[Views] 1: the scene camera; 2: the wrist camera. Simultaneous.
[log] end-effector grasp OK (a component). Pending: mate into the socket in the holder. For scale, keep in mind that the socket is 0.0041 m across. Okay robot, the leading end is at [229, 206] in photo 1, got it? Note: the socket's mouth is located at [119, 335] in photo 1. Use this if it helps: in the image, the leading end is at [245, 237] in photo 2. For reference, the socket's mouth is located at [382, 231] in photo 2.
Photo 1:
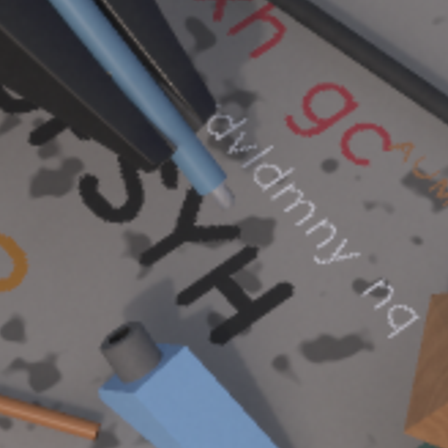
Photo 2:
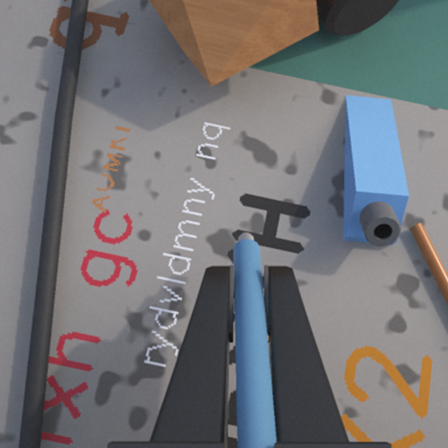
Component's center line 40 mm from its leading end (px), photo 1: [95, 33]
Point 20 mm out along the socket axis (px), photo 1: [57, 245]
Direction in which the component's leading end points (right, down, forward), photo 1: [0.57, 0.77, 0.30]
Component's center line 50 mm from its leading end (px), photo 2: [255, 417]
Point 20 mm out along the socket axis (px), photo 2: [402, 280]
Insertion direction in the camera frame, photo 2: [0.01, -0.49, 0.87]
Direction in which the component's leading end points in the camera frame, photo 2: [-0.03, -0.55, 0.83]
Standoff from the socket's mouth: 3.2 mm
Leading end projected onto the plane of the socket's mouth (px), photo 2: [245, 230]
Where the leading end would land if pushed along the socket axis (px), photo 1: [239, 220]

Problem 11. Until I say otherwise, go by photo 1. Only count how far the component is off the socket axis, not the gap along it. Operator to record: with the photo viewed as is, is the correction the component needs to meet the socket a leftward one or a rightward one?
Leftward

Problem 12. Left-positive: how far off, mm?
-28.9 mm

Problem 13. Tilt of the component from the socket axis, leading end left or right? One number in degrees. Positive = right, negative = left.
4

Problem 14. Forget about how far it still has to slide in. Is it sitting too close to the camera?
No

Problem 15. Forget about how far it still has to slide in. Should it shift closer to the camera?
Yes

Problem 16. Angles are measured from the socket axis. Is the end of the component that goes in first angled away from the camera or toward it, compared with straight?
toward

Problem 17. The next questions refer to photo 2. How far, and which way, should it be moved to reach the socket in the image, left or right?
31.6 mm right

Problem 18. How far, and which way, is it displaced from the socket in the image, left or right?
31.6 mm left

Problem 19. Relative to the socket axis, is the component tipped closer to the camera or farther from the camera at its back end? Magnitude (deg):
Farther, 4°

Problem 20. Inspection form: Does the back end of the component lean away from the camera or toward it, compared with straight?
The back end leans 4° away from the camera.
